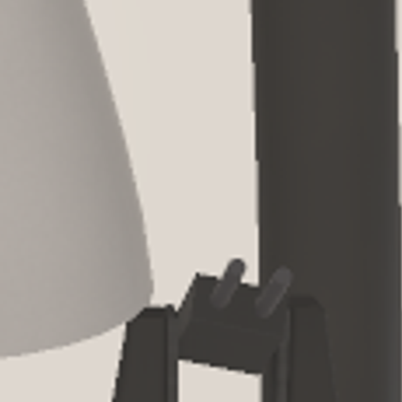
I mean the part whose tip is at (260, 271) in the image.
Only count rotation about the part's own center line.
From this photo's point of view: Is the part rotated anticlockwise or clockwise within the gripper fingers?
clockwise
